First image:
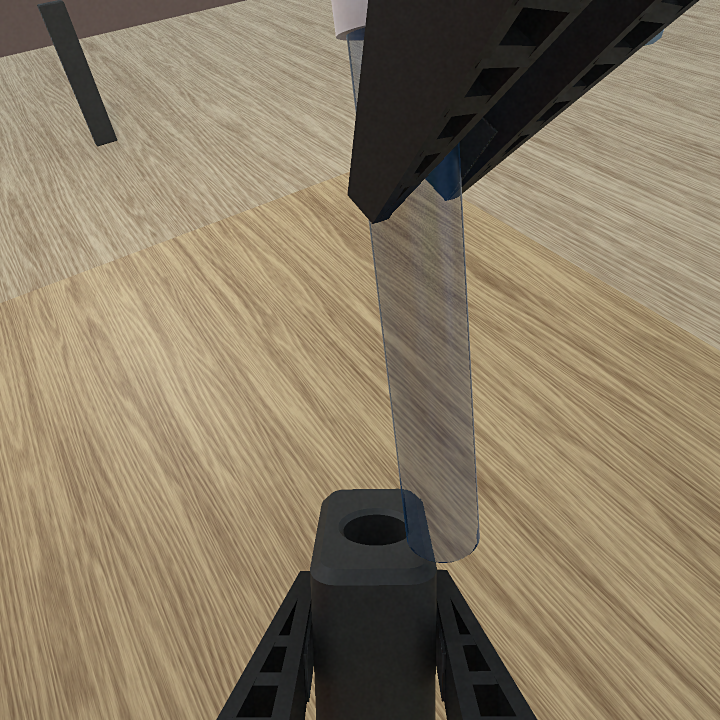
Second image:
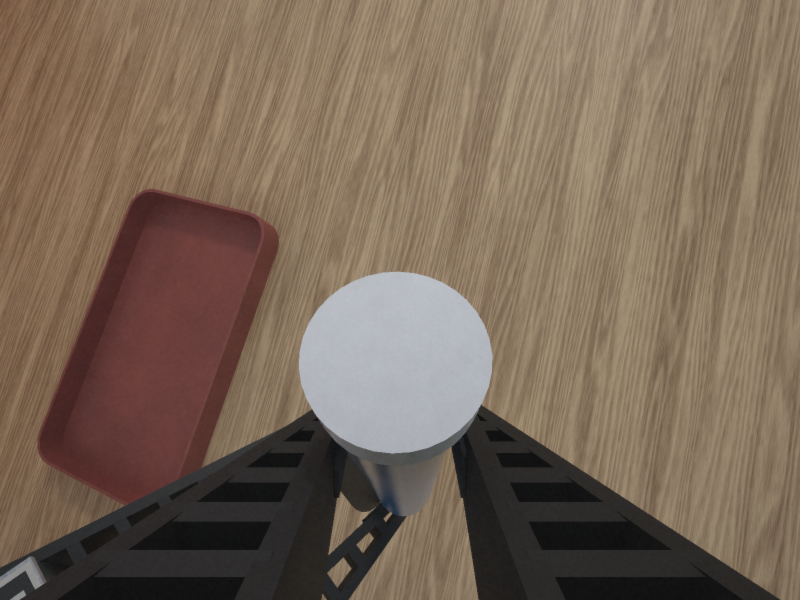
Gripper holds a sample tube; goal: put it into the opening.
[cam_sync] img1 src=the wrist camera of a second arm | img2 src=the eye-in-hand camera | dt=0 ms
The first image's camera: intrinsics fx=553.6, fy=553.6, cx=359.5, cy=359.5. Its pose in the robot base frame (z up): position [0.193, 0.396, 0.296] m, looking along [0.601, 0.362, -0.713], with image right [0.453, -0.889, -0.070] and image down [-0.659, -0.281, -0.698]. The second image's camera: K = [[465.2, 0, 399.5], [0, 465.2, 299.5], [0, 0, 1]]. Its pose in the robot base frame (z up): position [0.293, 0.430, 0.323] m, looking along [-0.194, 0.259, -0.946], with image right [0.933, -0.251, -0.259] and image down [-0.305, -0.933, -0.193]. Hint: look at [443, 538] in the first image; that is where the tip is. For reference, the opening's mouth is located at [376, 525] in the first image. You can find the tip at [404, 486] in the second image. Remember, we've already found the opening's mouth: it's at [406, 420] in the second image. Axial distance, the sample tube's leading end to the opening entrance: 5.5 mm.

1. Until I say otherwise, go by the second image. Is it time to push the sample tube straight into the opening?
No. Tilt the sample tube's tail end 13° to the right and 4° toward the top of the picture, pivoting on its tip. Shift the sample tube 2 mm to the right and 22 mm toward the top of the picture. Then guide it straight in.
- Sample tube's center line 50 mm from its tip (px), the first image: [425, 330]
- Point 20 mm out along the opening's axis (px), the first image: [374, 451]
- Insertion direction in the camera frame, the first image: [0.02, 0.98, 0.20]
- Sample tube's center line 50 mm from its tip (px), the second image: [402, 456]
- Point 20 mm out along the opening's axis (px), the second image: [421, 400]
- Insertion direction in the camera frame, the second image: [-0.21, 0.52, 0.83]
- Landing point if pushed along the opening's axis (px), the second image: [400, 490]
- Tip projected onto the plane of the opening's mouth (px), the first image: [442, 561]

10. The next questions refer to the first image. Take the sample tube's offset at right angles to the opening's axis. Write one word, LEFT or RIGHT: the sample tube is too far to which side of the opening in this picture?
RIGHT

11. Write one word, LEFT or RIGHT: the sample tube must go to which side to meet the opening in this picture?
LEFT

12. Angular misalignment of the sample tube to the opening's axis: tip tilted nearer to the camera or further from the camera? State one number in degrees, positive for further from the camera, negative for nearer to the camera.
12

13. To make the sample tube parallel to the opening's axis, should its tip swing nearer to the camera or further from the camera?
Nearer
